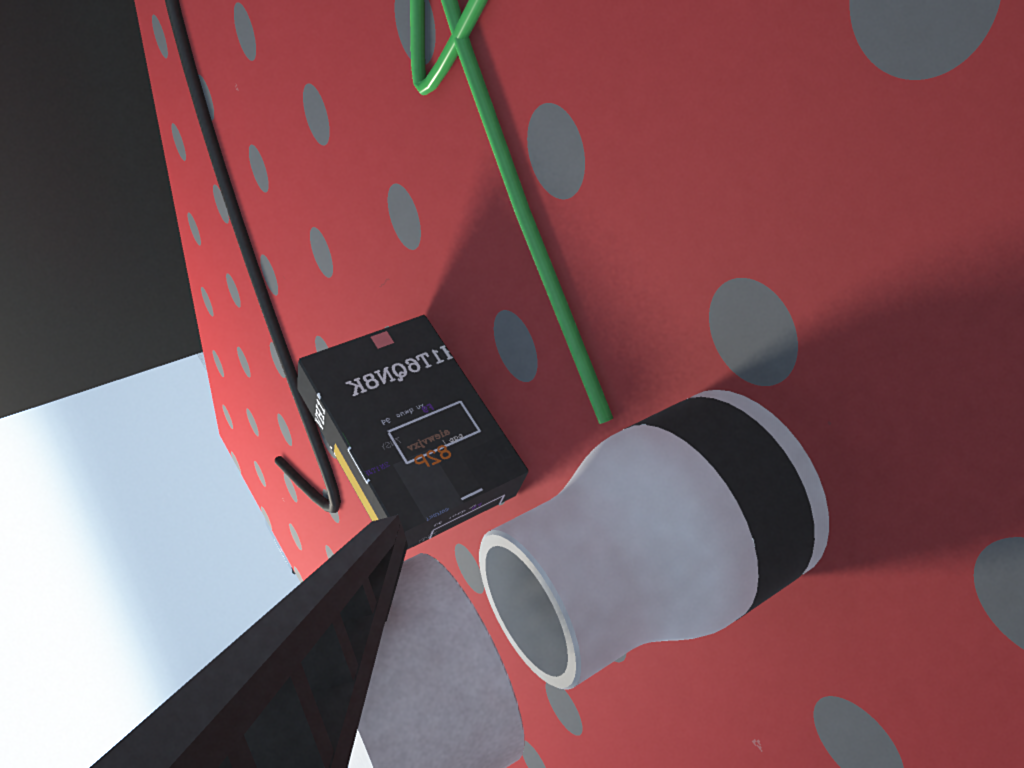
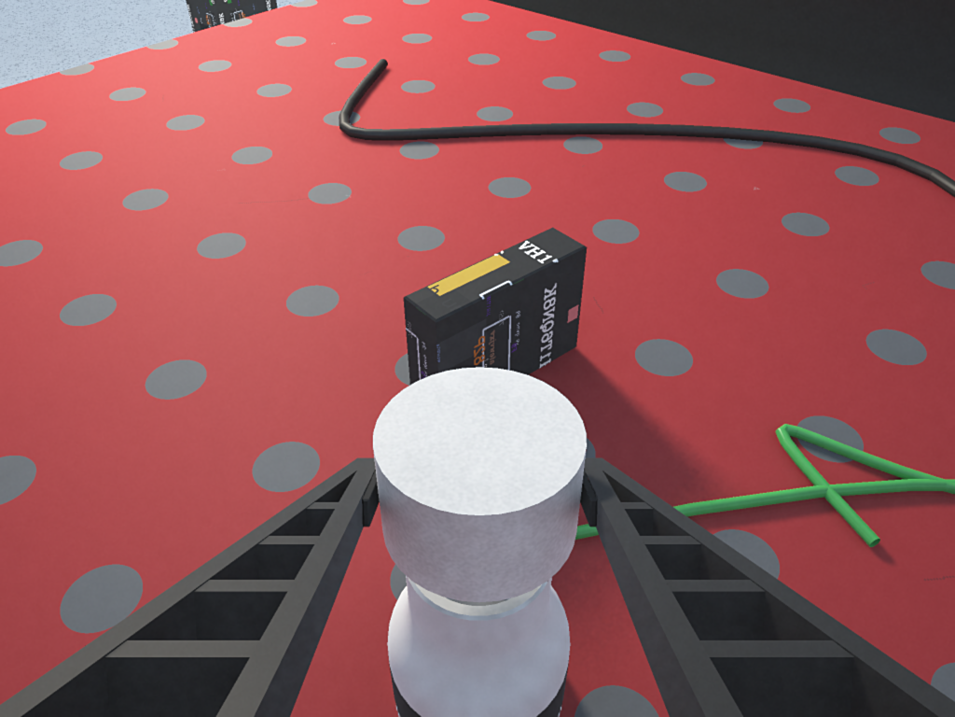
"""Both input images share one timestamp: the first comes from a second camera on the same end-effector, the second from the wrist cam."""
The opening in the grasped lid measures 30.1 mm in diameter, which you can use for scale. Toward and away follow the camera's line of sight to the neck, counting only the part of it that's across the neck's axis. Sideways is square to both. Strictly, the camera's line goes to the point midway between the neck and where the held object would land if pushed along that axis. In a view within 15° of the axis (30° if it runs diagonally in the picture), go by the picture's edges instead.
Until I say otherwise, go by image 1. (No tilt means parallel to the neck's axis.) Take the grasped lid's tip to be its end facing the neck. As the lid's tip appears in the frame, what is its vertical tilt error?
Tip tilted down

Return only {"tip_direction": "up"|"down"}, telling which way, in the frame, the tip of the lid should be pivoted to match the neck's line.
{"tip_direction": "up"}

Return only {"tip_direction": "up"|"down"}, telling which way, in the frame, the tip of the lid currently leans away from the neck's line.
{"tip_direction": "down"}

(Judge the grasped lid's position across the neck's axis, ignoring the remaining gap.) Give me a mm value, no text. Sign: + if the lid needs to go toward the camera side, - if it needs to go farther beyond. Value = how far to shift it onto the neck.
-2

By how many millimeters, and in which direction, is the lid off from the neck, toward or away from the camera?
2 mm toward the camera

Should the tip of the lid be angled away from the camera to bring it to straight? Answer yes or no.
yes

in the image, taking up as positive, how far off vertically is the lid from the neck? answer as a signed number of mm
-1 mm
